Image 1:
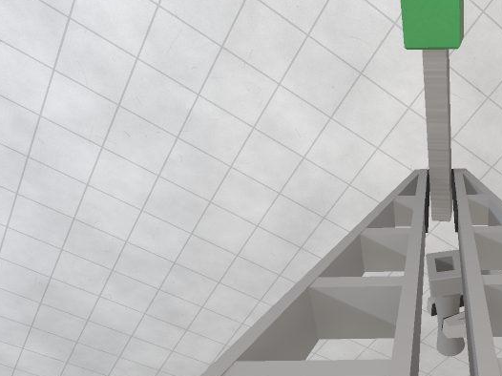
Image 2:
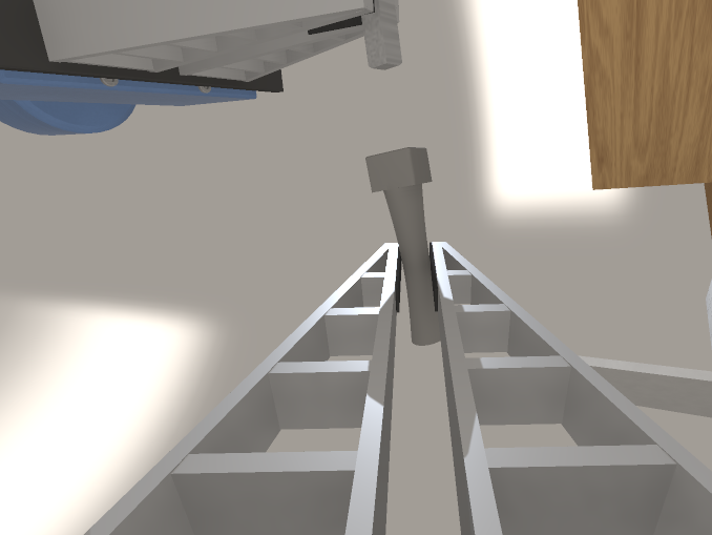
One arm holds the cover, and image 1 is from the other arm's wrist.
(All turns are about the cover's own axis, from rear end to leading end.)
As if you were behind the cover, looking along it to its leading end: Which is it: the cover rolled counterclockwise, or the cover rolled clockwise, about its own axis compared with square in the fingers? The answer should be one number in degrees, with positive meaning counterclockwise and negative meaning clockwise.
23

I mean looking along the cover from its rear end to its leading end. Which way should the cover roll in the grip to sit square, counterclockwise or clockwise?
Clockwise

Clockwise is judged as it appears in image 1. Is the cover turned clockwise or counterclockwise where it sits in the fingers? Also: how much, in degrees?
23° clockwise

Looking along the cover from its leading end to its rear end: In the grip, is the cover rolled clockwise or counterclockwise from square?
Clockwise
